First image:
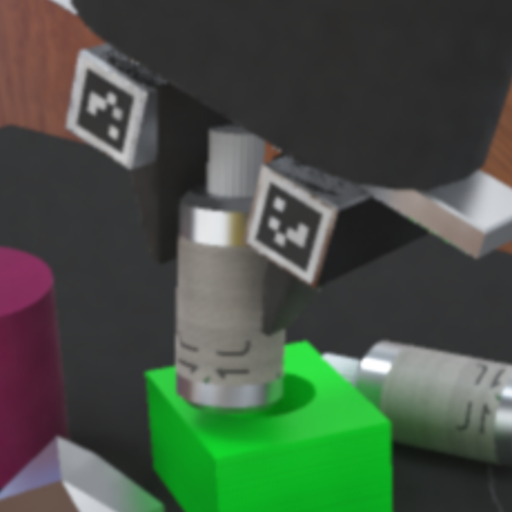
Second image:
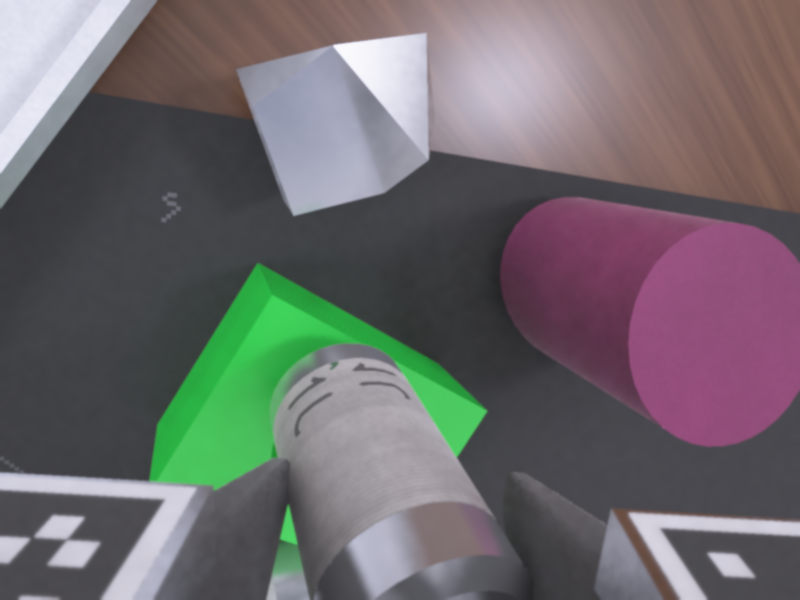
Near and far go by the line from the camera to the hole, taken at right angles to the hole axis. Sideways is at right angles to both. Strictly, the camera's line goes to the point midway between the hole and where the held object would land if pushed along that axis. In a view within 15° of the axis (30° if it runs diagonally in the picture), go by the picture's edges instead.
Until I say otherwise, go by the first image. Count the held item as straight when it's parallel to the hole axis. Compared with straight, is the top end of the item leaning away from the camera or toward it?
Away

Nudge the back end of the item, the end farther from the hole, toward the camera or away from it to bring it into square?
Toward the camera

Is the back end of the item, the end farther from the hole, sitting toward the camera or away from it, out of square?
Away from it

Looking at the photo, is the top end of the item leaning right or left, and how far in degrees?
Right, 5°

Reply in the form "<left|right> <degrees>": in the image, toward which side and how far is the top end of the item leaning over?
right 5

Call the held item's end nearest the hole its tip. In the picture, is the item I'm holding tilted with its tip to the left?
Yes

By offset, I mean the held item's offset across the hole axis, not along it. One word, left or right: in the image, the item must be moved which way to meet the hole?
right

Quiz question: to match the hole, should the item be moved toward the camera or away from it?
Away from it
